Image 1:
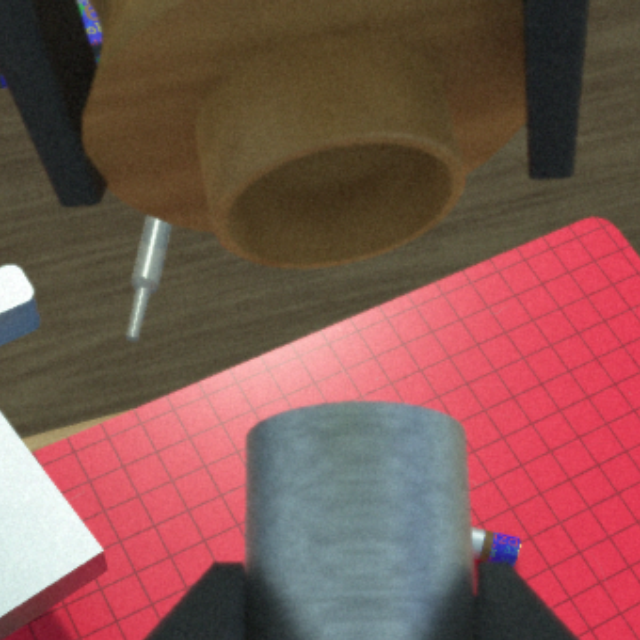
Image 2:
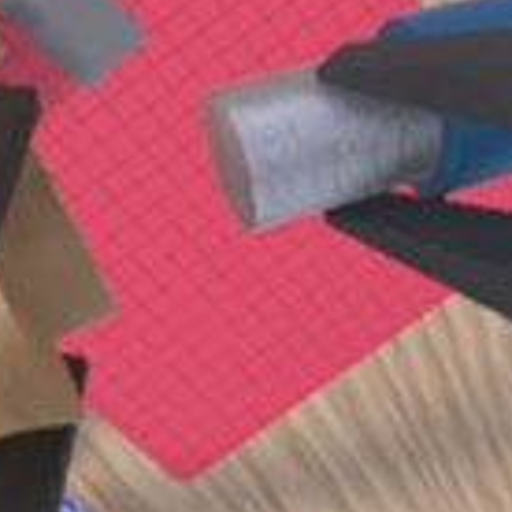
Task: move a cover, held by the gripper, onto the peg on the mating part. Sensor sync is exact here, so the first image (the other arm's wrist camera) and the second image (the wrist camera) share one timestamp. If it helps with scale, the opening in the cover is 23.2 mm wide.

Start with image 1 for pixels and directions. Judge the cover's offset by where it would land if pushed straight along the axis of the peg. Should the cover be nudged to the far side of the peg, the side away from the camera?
Yes

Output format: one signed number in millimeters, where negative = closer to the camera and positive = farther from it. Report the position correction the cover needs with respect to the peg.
3.8

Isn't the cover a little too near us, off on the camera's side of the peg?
Yes

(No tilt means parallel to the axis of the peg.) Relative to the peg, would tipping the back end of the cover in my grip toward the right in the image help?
Yes

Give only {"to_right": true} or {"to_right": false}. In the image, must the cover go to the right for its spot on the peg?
{"to_right": true}

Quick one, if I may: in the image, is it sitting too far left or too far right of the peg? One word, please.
left
